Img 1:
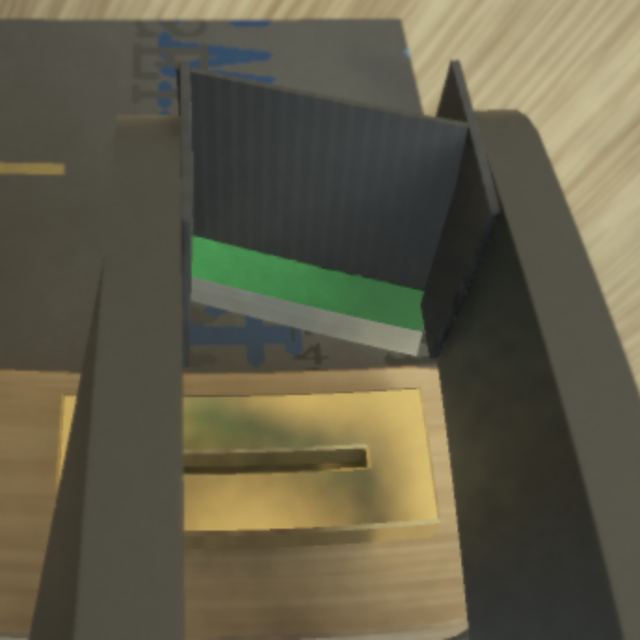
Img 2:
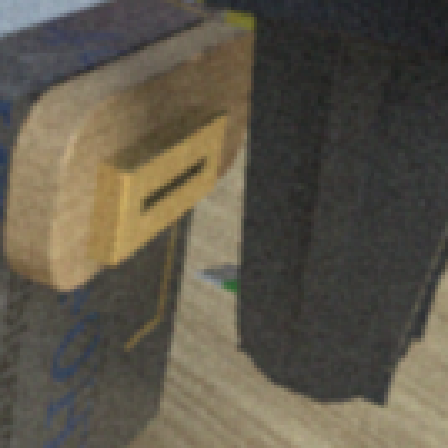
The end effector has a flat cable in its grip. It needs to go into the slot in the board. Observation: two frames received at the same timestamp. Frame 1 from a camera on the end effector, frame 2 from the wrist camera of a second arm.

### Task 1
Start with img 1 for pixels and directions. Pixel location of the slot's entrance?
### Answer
(246, 461)
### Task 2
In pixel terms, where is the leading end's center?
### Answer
(302, 325)
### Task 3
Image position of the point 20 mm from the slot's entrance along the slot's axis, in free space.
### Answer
(262, 371)
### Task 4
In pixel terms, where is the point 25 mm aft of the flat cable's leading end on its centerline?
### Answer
(316, 140)
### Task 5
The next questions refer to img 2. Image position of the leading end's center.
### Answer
(214, 269)
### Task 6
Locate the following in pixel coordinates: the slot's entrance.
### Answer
(176, 183)
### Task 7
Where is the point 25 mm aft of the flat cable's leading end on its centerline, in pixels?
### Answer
(375, 337)
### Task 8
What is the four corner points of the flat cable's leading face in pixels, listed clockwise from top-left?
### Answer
(196, 271), (231, 263), (229, 267), (194, 276)
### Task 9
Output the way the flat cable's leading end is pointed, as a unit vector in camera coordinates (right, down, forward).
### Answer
[-0.84, -0.34, 0.41]
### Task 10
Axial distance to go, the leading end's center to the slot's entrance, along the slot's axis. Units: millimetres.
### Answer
10.4 mm
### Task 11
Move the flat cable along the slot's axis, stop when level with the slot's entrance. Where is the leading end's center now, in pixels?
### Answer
(153, 247)
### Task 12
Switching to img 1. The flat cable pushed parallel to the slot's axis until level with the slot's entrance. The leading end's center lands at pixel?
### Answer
(291, 374)
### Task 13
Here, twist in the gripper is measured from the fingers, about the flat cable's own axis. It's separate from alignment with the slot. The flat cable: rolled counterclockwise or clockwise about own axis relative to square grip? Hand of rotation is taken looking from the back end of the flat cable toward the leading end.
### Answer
clockwise
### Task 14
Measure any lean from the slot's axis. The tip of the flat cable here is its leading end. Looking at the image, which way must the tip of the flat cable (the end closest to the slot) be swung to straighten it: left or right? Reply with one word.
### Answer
left
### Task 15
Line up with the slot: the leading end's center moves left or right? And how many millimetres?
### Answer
left, 2.7 mm
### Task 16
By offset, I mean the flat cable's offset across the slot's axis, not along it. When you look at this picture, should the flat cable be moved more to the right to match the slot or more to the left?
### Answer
left
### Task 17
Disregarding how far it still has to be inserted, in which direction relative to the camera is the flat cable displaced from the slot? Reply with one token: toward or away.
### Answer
away
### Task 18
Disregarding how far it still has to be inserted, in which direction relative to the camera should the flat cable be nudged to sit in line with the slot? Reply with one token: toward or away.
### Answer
toward
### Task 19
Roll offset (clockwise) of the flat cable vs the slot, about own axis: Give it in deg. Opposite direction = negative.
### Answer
21
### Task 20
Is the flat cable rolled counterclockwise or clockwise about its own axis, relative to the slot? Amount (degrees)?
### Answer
clockwise, 21 degrees
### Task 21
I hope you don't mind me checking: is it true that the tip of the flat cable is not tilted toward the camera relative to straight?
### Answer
No
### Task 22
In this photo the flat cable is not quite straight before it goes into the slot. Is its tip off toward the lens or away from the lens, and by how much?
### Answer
Toward the lens, 4°
